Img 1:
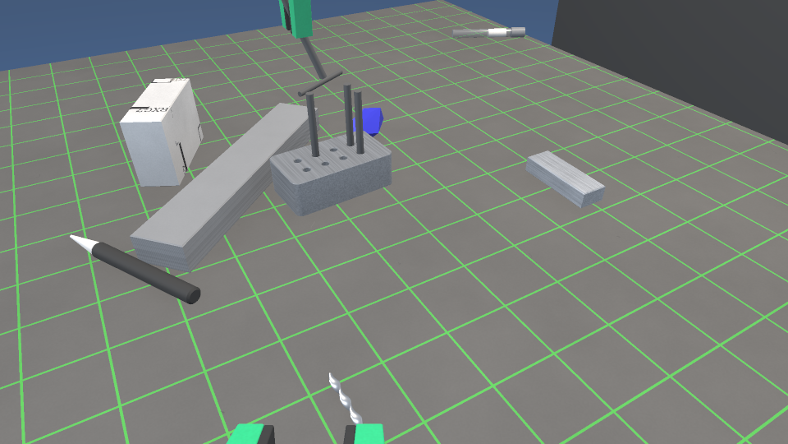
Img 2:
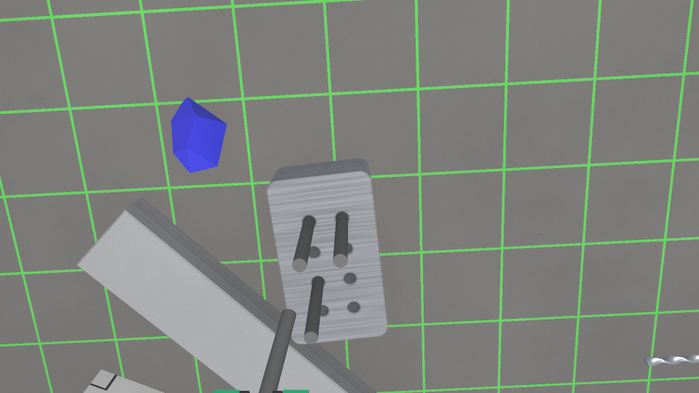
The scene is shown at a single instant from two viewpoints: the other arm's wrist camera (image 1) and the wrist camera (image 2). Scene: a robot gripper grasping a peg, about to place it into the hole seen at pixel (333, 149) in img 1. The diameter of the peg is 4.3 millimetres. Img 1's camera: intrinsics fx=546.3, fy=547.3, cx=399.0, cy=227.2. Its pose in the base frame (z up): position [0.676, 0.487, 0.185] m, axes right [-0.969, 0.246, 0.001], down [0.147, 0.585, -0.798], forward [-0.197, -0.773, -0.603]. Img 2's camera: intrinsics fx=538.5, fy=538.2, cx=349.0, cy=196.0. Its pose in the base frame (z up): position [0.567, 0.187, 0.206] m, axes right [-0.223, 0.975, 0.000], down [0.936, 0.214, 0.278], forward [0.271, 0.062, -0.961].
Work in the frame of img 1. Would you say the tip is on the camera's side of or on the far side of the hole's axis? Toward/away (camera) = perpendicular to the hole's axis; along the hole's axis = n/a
Far side
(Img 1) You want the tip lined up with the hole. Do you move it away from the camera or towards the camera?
Towards
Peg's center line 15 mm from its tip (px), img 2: (277, 356)
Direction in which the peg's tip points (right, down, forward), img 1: [0.35, 0.72, 0.60]
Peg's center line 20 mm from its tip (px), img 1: (307, 44)
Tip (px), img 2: (289, 313)
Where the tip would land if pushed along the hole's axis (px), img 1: (329, 146)
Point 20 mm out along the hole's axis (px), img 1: (331, 119)
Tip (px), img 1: (323, 77)
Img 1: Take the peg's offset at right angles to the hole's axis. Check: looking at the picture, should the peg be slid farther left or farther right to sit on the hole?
Farther right
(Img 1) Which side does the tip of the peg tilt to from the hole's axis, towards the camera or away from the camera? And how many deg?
0°
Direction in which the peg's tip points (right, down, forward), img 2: [0.11, -0.58, 0.81]
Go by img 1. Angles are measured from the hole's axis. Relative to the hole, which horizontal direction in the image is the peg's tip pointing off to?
Right
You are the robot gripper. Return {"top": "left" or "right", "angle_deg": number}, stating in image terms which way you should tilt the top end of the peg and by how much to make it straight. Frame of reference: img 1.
{"top": "right", "angle_deg": 21}
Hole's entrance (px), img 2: (313, 252)
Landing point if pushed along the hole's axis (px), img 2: (301, 255)
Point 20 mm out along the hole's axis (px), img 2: (309, 275)
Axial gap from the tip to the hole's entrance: 44.2 mm
